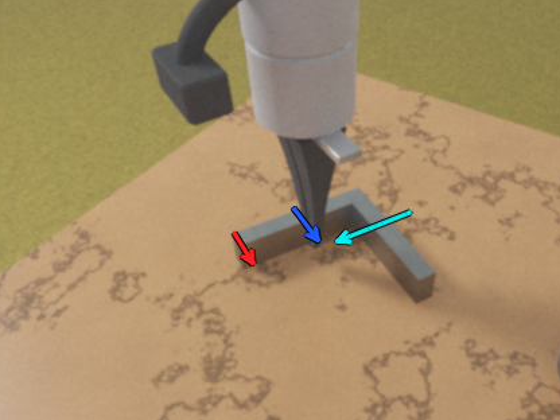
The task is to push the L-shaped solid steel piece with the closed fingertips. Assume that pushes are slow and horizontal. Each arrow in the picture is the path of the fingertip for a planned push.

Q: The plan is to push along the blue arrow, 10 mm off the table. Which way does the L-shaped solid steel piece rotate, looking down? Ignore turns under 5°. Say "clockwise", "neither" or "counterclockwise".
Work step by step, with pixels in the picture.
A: The push goes from (294, 208) to (317, 240).
In the picture, it goes mostly down.
The center of mass is at (341, 236).
The push's line passes left of the center of mass.
Pushing down, left of the center of mass, turns it counterclockwise.
Answer: counterclockwise
